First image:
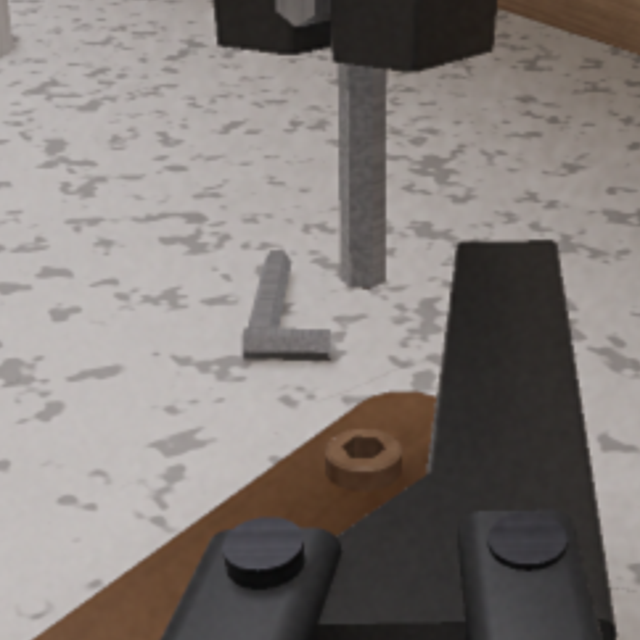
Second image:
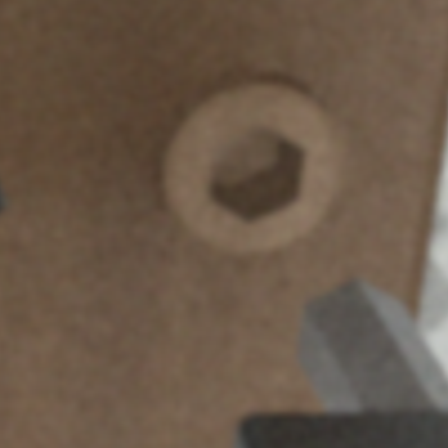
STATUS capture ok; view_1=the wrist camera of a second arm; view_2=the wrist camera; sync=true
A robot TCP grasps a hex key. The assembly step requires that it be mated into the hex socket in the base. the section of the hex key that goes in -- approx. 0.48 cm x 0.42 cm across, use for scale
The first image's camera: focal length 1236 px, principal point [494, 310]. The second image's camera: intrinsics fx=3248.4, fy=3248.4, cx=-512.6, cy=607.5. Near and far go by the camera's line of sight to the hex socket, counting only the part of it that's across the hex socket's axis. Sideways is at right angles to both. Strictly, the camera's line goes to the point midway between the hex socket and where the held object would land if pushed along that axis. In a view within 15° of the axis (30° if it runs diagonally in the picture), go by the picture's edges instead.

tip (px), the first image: [363, 283]
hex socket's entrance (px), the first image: [363, 447]
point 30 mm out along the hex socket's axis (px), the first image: [362, 199]
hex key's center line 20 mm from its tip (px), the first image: [362, 94]
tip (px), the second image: [347, 327]
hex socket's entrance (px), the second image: [256, 174]
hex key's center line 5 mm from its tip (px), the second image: [378, 379]
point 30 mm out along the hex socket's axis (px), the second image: [397, 411]
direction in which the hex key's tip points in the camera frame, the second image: [-0.03, -0.50, 0.86]
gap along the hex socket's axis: 20.6 mm
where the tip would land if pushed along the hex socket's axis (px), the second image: [256, 174]
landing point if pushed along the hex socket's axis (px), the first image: [363, 447]
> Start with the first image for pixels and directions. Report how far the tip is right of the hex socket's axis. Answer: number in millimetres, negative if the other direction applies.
0.0
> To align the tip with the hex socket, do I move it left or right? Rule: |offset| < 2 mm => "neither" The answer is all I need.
neither
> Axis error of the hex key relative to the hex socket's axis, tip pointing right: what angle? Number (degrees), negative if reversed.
0
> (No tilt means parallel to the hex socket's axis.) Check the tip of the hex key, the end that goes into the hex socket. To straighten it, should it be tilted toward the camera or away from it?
Away from it
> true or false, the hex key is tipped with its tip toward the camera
true
